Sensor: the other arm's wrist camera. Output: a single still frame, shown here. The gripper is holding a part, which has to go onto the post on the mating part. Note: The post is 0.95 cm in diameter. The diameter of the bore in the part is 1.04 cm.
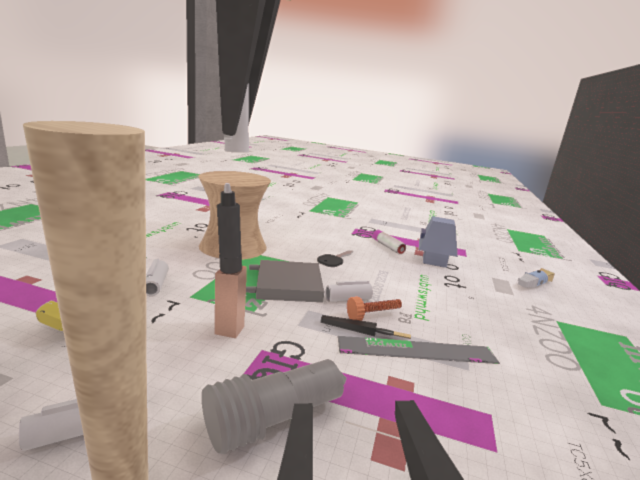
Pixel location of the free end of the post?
(227, 183)
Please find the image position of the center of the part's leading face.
(236, 151)
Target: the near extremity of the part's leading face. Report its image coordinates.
(237, 152)
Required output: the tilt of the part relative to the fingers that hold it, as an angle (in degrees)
12
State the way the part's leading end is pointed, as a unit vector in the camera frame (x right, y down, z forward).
[-0.05, 0.96, 0.28]
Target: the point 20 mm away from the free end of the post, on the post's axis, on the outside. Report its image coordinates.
(225, 150)
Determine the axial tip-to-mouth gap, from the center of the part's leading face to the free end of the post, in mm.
20
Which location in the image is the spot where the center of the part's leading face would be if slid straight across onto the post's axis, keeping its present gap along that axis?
(225, 151)
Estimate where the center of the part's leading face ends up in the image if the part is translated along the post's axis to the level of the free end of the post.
(237, 184)
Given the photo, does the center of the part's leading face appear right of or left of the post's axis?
Right
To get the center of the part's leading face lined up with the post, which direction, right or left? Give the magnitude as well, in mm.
6 mm left
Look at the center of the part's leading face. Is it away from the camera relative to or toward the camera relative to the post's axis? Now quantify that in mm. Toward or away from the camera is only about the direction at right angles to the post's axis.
Can't tell exactly from this view: somewhere between 5 mm toward and 9 mm away. I'd look again from closer, or from another side.
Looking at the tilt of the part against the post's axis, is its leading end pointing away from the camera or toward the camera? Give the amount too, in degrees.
3° toward
